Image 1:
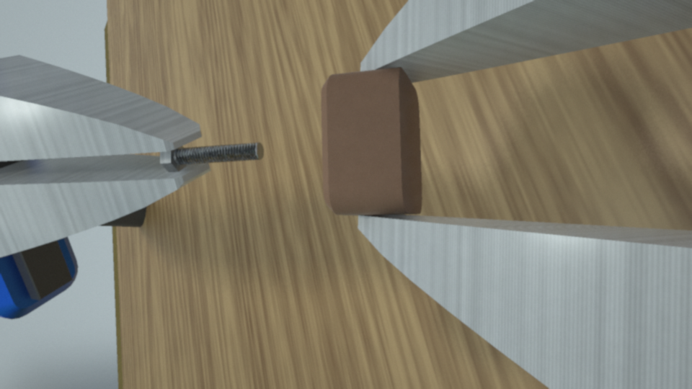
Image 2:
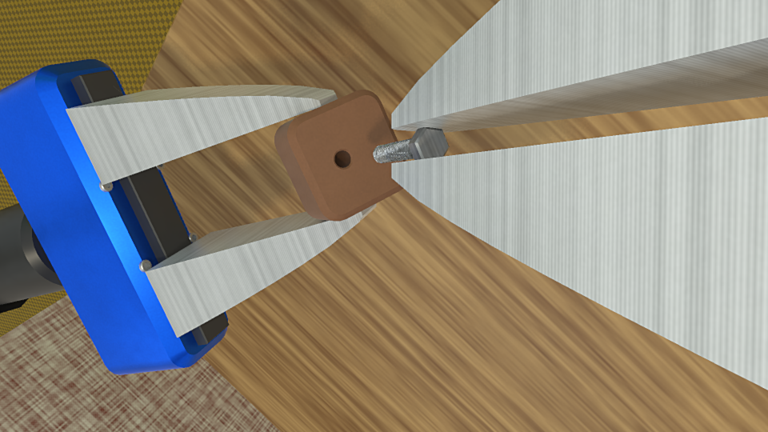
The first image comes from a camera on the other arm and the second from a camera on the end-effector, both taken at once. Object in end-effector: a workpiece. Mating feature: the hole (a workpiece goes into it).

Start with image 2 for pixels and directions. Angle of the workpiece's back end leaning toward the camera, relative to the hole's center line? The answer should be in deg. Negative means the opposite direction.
0

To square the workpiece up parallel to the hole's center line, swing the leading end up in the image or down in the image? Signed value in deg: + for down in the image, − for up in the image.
0

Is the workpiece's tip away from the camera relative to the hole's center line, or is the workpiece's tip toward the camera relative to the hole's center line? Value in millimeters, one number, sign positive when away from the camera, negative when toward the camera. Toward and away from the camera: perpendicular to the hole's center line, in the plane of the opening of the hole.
2.8

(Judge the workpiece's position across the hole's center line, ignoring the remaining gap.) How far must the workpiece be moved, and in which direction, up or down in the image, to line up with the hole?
0.7 mm up

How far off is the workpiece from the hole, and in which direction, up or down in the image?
0.7 mm down
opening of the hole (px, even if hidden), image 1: (335, 149)
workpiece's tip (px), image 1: (260, 150)
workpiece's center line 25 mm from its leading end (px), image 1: (181, 156)
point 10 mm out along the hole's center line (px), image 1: (299, 151)
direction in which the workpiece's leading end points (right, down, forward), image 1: [0.96, -0.04, -0.28]
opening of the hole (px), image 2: (343, 159)
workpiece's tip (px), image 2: (380, 154)
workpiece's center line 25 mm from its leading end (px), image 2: (423, 146)
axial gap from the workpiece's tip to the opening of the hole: 22.5 mm
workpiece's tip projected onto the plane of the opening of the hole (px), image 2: (352, 159)
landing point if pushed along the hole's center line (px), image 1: (338, 145)
